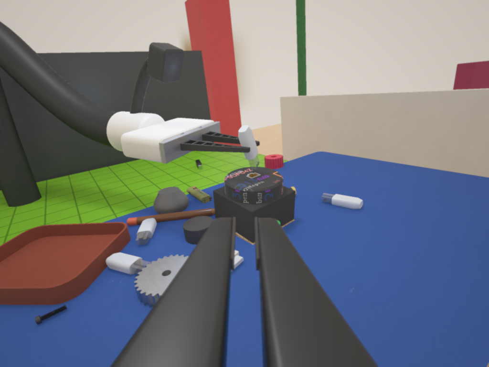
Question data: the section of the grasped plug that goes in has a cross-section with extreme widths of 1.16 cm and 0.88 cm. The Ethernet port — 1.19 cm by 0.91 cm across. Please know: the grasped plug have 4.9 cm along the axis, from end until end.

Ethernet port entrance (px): (253, 175)
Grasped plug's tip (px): (255, 166)
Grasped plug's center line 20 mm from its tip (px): (251, 151)
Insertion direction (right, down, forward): [0.03, 0.91, 0.42]
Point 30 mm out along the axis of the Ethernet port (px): (253, 150)
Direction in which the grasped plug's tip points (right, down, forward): [0.27, 0.73, 0.63]
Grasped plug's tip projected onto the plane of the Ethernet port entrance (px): (255, 173)

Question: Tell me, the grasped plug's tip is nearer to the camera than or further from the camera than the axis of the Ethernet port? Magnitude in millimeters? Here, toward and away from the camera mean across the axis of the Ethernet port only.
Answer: Unclear from this view: probably between 1 mm further and 13 mm further. A closer look or another angle would help.

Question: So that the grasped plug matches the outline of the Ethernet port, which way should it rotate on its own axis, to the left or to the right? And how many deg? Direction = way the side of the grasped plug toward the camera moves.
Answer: Hard to tell from this view: probably between 61° left and 15° left. A closer look or another angle would help.

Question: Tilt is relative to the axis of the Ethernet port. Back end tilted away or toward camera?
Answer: toward

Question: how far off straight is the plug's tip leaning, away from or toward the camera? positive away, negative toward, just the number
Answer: +16°

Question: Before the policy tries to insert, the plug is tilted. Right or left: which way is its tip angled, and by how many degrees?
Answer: Right, 14 degrees

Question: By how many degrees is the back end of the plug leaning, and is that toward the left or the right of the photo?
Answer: 14°, toward the left.
